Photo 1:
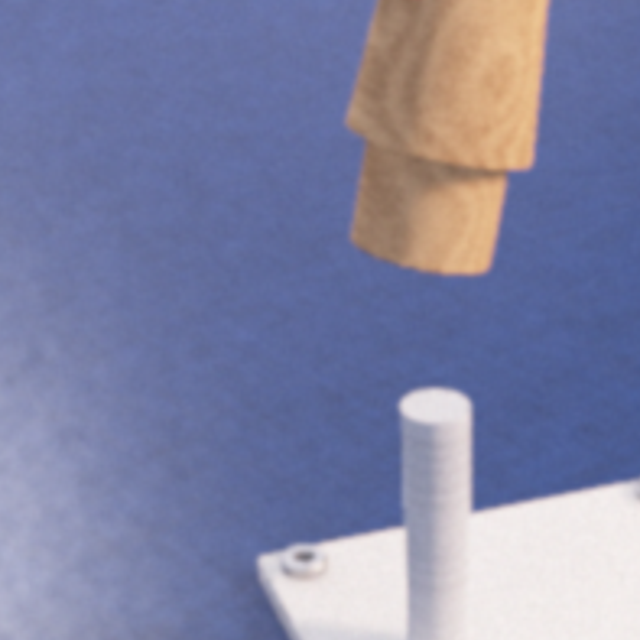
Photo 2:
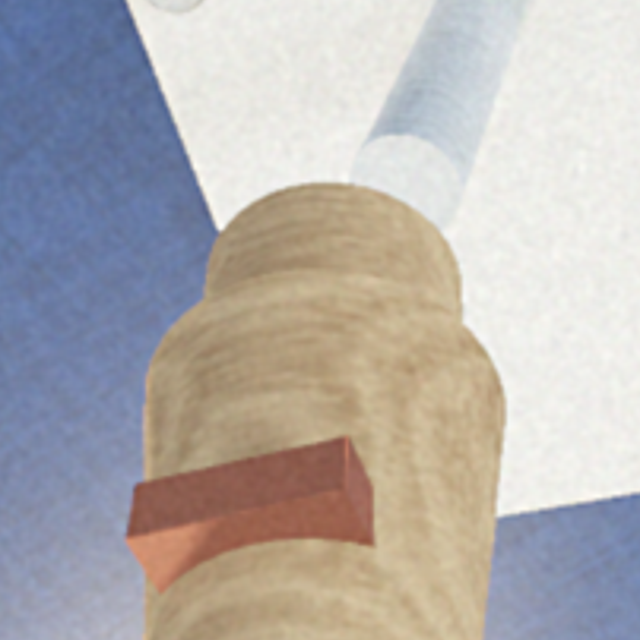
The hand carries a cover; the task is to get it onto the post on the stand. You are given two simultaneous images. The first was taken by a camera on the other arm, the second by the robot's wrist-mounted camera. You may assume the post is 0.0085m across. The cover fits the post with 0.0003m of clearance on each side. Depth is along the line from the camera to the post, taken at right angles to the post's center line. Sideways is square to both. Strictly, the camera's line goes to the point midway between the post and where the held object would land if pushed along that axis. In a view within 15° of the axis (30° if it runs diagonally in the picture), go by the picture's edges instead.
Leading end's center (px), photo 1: (420, 253)
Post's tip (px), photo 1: (435, 406)
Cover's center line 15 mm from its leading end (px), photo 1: (443, 123)
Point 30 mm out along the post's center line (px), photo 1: (433, 172)
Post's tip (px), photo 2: (405, 188)
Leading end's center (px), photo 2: (337, 283)
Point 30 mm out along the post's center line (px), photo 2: (326, 375)
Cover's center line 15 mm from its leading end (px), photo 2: (328, 435)
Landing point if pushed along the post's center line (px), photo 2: (390, 166)
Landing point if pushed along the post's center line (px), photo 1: (422, 410)
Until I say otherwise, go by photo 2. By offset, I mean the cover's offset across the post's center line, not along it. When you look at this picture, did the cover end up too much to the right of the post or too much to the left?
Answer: left
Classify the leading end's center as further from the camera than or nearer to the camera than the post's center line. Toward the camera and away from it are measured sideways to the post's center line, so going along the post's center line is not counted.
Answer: Nearer
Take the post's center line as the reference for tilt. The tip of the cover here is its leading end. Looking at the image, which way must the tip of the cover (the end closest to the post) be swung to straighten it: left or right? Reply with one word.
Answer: right
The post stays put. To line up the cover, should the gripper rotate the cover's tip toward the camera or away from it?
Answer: Rotate the tip 7° away from the camera.
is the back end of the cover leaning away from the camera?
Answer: yes
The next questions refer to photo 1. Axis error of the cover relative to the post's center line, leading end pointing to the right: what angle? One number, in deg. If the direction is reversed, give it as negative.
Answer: -10
